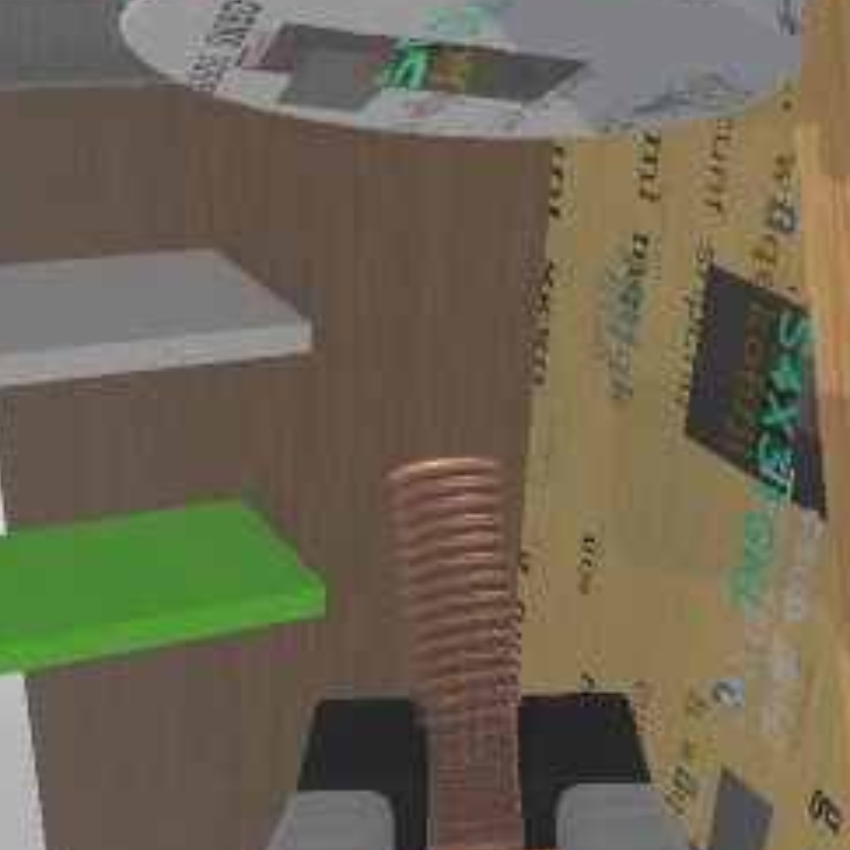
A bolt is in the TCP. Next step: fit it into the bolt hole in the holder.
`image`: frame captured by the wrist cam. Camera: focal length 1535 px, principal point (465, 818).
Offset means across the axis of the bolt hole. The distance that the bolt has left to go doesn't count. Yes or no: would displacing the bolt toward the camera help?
Yes

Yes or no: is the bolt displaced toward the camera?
No

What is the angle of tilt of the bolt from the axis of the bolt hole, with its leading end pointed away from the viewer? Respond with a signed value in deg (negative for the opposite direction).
11

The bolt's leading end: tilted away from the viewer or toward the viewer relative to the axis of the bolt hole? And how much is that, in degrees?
away, 11 degrees

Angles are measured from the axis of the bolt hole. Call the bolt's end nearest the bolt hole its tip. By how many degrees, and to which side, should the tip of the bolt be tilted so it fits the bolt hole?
8° to the right

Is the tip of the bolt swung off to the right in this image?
No.

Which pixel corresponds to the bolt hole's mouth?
(459, 69)

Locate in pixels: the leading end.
(444, 468)

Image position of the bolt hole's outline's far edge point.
(458, 86)

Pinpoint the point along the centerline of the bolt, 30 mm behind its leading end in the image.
(479, 819)

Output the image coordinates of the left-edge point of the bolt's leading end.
(388, 474)

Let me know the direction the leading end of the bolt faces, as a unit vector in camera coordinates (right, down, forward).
[-0.10, -0.99, -0.03]

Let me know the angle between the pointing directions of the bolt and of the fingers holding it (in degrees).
66 degrees

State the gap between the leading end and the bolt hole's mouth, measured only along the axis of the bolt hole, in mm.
30.2 mm

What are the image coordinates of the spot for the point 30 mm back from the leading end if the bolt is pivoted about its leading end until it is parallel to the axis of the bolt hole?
(430, 812)

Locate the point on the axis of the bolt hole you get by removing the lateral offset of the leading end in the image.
(443, 468)

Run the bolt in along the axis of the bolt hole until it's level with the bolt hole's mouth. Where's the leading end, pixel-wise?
(459, 85)
